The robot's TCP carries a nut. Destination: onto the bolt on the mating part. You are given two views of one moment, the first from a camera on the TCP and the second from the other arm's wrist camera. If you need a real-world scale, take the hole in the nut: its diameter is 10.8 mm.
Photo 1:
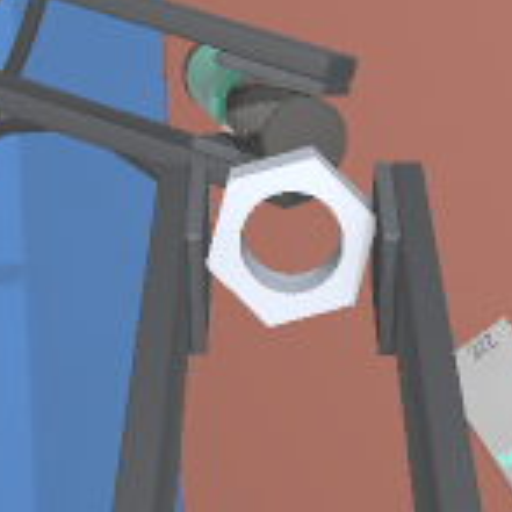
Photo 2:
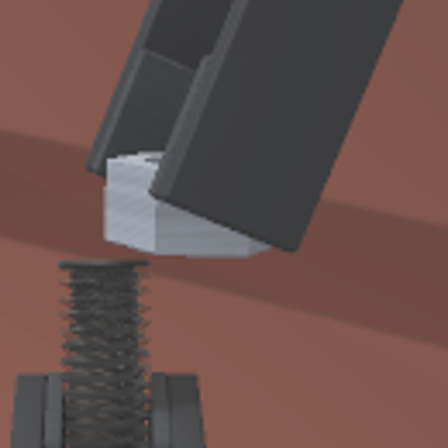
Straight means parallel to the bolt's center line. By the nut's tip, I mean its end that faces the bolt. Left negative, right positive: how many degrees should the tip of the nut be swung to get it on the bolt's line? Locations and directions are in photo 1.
-10°

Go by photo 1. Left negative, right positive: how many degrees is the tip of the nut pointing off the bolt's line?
10°

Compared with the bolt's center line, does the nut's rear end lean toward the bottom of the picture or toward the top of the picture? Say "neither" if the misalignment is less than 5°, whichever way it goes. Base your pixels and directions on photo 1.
neither

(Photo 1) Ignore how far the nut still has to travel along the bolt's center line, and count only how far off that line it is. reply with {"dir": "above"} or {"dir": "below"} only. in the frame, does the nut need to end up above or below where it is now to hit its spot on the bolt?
{"dir": "above"}

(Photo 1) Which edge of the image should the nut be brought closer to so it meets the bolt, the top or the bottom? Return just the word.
top

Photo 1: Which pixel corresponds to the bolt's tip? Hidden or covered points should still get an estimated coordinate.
[305, 140]

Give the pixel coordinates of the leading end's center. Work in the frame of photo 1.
[291, 226]

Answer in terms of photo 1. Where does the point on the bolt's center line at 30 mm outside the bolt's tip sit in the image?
[370, 192]

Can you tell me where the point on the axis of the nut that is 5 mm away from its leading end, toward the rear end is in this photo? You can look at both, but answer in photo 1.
[291, 235]

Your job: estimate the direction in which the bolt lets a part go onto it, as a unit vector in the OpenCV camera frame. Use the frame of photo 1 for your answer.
[-0.18, -0.14, 0.97]

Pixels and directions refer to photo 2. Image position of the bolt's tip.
[103, 260]

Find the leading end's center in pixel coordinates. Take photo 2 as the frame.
[194, 243]

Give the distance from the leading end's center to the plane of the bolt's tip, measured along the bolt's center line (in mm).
2

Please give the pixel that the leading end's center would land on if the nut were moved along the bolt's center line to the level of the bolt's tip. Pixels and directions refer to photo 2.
[194, 259]

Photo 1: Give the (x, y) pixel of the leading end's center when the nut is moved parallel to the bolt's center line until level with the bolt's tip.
[288, 223]
